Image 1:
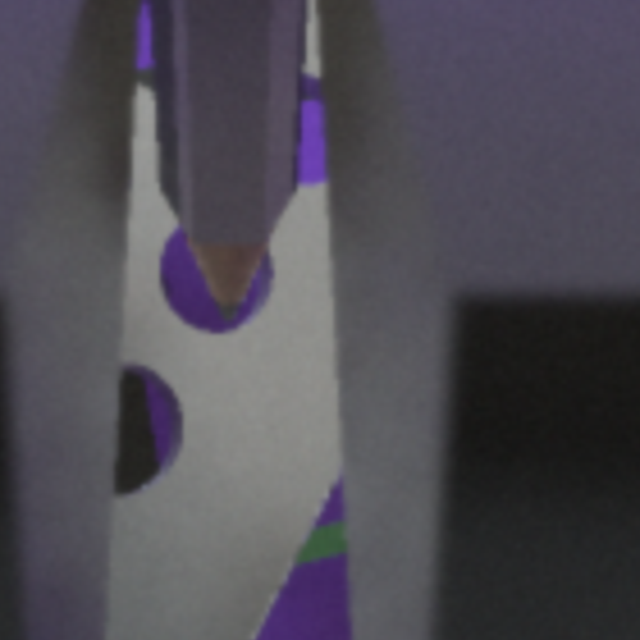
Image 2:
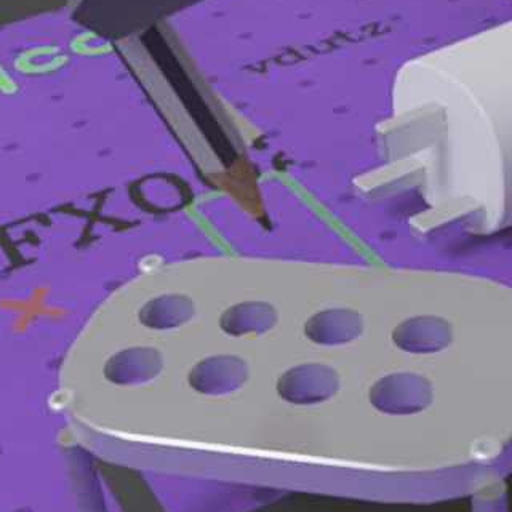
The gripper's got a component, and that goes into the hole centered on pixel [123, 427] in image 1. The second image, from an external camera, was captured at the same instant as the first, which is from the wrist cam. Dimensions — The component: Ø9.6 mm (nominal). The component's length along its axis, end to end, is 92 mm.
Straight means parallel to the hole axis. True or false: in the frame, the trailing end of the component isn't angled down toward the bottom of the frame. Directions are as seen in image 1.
True

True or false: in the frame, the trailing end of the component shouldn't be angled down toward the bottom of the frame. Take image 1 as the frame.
False

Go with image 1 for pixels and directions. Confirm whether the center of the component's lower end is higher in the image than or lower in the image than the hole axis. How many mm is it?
higher, 7.1 mm

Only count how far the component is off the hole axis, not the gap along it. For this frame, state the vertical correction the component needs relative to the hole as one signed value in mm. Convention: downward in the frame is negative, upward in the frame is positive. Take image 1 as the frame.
-7.1 mm

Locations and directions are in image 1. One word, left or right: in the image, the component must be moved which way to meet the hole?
left

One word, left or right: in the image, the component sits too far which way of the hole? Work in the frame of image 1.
right

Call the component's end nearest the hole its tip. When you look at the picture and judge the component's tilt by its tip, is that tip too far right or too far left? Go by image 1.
The tip is too far right.

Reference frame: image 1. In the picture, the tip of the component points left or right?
right
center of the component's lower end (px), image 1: (228, 315)
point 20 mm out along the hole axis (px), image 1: (157, 413)
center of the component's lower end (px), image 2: (270, 229)
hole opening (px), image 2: (334, 326)
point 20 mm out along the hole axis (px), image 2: (320, 223)
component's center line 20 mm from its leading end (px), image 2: (216, 147)
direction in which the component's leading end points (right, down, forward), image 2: [0.41, 0.62, 0.67]
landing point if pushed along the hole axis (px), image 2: (283, 317)
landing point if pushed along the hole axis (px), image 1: (192, 337)

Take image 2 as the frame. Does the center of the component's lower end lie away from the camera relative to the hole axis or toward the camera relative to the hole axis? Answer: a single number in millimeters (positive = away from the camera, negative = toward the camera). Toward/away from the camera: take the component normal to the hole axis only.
4.4

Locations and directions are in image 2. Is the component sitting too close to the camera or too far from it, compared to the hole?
Too far
